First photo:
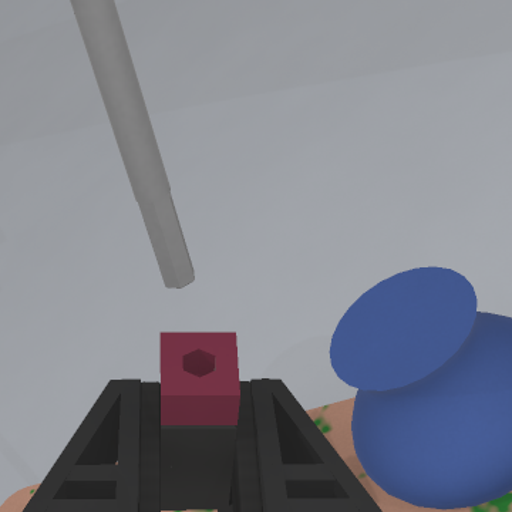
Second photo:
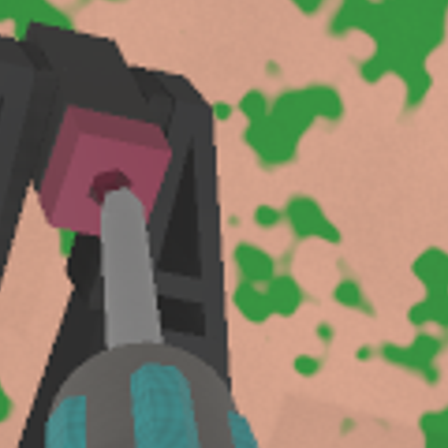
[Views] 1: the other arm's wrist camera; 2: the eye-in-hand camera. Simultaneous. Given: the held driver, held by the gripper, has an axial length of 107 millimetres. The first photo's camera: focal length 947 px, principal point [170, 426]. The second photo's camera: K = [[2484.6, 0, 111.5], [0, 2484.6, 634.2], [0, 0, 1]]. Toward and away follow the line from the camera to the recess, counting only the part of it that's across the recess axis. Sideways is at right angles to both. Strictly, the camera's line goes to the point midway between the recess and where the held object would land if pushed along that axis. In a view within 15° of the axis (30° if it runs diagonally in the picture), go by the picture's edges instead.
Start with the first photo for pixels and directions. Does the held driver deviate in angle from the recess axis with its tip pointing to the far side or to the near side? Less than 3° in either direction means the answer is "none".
Near side

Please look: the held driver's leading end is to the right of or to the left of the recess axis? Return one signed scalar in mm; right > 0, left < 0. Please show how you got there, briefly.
Tip at [180, 280], recess at [199, 362]
Gap along the axis ≈ 9.6 mm
Pushed straight in, it lands at [179, 343]
Its miss has a component of 20.8 px left
Scale that way ≈ 9.11 px/mm
Offset = 20.8 / 9.11 = 2.3 mm
Answer: -2.3

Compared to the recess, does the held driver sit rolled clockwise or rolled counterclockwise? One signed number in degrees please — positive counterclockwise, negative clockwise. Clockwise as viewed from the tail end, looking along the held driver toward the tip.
2

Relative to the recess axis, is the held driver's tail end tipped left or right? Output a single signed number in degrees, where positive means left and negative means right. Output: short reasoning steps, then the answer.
Tip at [180, 280]
20 mm back along its center line: [121, 94]
If it were straight, that would be at [183, 112]
The difference has a component of 64.8 px left
At about 11.43 px/mm, that's 64.8 / 11.43 = 5.7 mm
Its tail end leans asin(5.7 / 20) = 17° that way, so its tip points right
Answer: 17

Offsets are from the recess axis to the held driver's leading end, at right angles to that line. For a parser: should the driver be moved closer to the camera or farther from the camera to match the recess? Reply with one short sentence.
It should be moved closer to the camera.

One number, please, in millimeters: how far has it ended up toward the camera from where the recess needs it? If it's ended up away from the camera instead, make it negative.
-2.8 mm
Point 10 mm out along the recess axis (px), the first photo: [202, 298]
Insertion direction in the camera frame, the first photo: [-0.01, 0.59, 0.80]
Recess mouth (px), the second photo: [110, 189]
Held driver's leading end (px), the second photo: [121, 207]
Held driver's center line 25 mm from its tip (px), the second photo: [127, 270]
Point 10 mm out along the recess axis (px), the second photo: [135, 244]
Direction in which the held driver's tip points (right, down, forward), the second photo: [-0.01, -0.35, 0.94]
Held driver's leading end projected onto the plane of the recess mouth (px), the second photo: [97, 154]

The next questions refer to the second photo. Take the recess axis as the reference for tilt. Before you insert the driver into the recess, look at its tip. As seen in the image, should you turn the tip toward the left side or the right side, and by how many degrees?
The left side, 3 degrees
